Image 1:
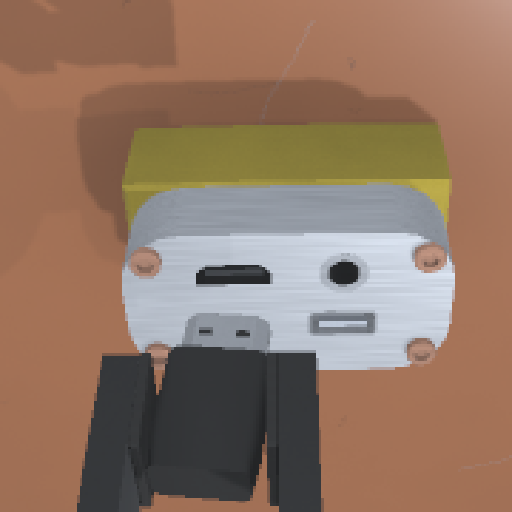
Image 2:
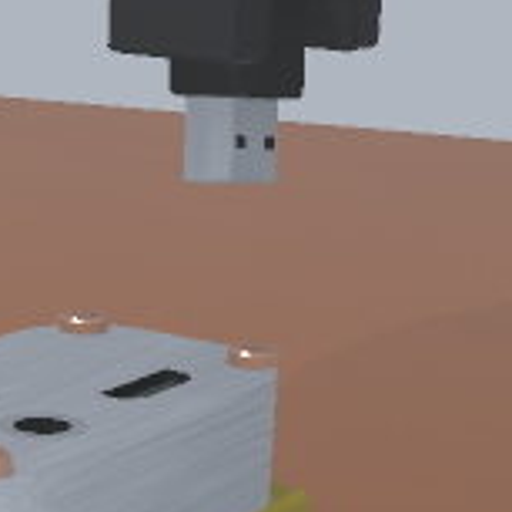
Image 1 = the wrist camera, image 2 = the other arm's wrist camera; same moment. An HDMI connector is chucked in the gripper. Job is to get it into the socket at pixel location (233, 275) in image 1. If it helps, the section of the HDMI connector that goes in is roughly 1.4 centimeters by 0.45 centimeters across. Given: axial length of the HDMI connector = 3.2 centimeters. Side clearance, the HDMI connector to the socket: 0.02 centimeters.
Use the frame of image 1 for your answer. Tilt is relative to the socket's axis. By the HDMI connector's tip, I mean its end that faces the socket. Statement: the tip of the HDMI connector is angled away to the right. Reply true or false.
true

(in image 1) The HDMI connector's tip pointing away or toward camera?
toward

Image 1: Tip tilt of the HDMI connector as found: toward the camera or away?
As found, the tip is tilted 7° toward the camera.

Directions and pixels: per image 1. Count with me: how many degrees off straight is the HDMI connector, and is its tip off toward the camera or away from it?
7 degrees, toward the camera.

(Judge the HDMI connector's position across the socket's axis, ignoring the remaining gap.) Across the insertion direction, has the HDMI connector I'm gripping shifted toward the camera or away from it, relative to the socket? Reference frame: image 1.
It has shifted toward the camera.
